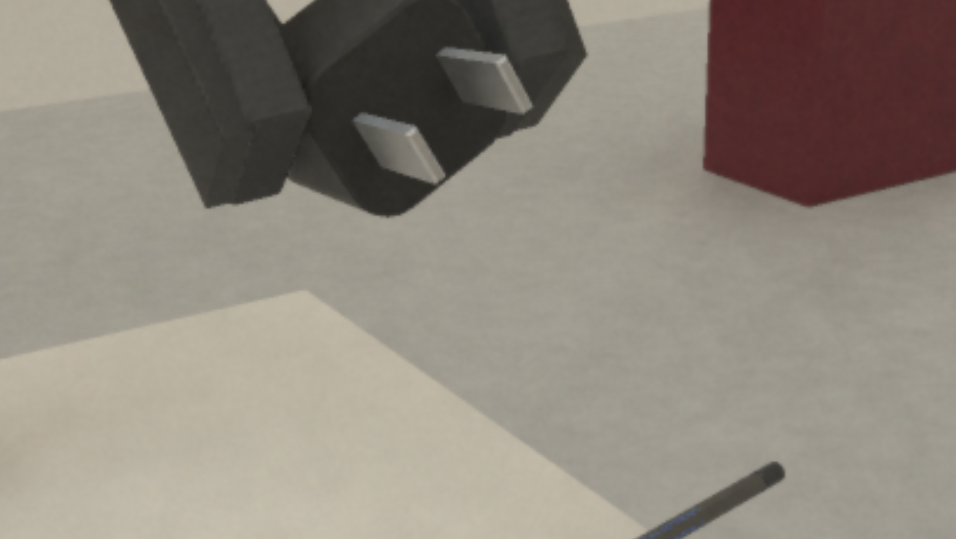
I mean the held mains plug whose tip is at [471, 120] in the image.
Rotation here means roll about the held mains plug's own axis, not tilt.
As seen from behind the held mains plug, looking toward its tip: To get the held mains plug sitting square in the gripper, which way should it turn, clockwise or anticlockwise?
Anticlockwise
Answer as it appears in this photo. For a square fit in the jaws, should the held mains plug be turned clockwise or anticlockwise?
Clockwise
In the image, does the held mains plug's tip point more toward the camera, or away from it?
Toward
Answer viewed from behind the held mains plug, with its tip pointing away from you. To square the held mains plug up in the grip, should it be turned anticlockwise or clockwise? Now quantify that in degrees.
Anticlockwise, 23°
